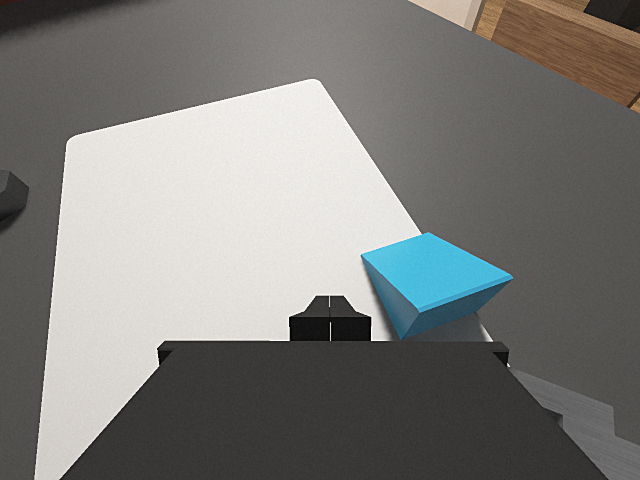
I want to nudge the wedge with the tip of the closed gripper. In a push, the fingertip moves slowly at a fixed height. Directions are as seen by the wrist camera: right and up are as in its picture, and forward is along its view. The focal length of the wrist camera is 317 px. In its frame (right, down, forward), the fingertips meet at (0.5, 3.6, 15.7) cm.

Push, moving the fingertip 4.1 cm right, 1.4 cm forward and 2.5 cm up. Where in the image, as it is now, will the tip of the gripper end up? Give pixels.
(405, 260)

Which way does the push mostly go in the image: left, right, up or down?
right

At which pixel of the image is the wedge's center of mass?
(428, 283)

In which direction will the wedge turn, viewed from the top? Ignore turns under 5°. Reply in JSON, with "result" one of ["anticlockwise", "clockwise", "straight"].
{"result": "clockwise"}

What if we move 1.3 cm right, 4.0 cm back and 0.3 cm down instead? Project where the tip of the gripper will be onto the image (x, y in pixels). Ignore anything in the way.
(368, 344)
